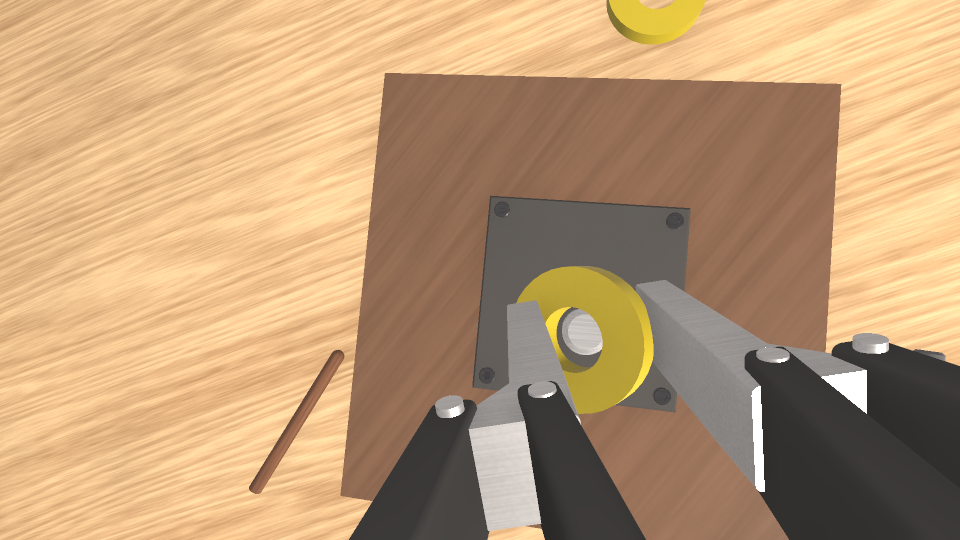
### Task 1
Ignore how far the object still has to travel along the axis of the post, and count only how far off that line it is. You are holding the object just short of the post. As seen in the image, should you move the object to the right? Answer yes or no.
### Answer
Yes

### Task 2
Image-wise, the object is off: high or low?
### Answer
High

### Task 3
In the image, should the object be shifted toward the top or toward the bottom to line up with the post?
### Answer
Toward the bottom

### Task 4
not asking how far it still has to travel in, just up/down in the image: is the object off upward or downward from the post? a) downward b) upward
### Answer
b

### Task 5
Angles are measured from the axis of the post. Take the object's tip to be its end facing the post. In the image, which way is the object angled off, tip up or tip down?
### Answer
Tip up

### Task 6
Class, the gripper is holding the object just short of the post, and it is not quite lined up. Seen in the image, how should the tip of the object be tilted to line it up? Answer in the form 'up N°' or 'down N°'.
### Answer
down 5°

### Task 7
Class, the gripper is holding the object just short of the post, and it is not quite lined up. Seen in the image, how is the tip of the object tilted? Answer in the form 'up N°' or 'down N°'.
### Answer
up 5°

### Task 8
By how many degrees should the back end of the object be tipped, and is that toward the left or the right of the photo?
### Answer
28°, toward the right.

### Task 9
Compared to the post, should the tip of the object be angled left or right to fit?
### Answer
Left.
